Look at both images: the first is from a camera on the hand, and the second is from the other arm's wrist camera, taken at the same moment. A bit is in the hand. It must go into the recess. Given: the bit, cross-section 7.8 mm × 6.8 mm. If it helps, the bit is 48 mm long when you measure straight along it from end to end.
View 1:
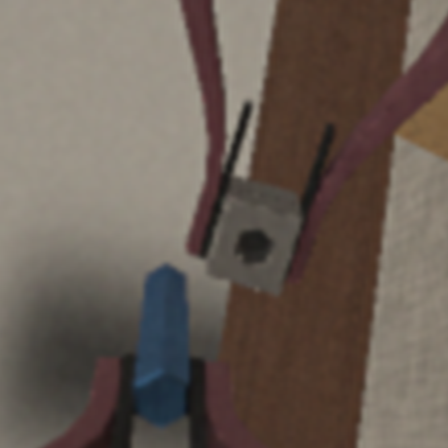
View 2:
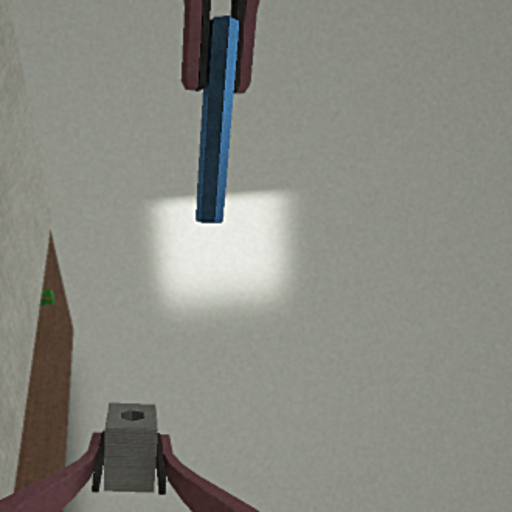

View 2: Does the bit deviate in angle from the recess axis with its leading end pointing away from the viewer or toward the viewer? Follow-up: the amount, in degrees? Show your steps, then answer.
Leading end at [209, 222]
30 mm back along its center line: [217, 102]
If it were straight, that would be at [219, 102]
The difference has a component of 0.9 px toward the viewer
At about 0.86 px/mm, that's 0.9 / 0.86 = 1.0 mm
Its rear end leans asin(1.0 / 30) = 2° that way, so its leading end points away from the viewer
Answer: Away, 2°
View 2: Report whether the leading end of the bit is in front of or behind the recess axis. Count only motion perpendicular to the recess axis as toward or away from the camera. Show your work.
View 2: leading end at [209, 222], recess at [132, 414]
View 1: leading end at [166, 285], recess at [254, 247]
Let g be the gap along the axis, d the offset away from view 2's camera, and s the offset to the right in view 2
s ≈ 19.6 mm
In view 2 it looks 53.1 mm out along the axis: 0.89 g + 0.45 d - 0.03 s = 53.1
In view 1 it looks 4.6 mm out along the axis: 0.29 g + 0.86 d - 0.42 s = 4.6
Solving: g = 63.6 mm, d = -6.5 mm
Answer: In front
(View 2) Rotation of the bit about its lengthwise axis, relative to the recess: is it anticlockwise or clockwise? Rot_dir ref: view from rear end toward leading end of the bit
Anticlockwise
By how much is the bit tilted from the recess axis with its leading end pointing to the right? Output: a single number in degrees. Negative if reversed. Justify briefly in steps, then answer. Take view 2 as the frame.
Leading end at [209, 222]
30 mm back along its center line: [217, 102]
If it were straight, that would be at [219, 102]
The difference has a component of 2.2 px to the left
At about 3.92 px/mm, that's 2.2 / 3.92 = 0.6 mm
Its rear end leans asin(0.6 / 30) = 1° that way, so its leading end points to the right
Answer: 1
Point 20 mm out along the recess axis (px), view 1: [257, 276]
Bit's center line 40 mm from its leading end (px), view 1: [162, 376]
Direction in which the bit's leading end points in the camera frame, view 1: [-0.02, -0.14, 0.99]
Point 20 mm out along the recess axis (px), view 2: [134, 357]
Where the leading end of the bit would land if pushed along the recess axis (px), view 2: [191, 427]
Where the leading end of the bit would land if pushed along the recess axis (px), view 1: [178, 190]
